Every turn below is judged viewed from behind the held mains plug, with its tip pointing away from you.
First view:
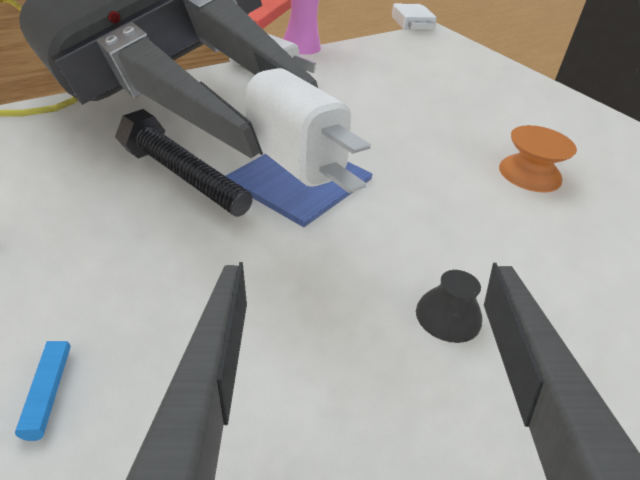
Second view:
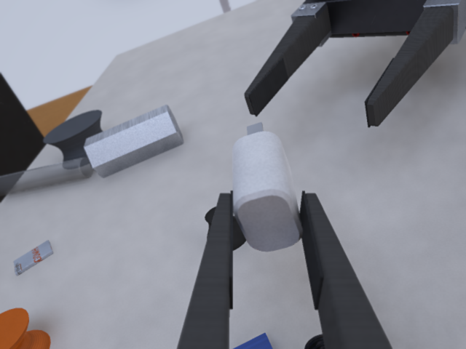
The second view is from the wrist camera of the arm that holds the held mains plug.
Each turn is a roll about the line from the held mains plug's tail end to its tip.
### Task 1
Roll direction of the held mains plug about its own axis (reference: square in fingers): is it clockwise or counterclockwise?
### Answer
Counterclockwise
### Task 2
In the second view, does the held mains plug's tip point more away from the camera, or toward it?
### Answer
Away
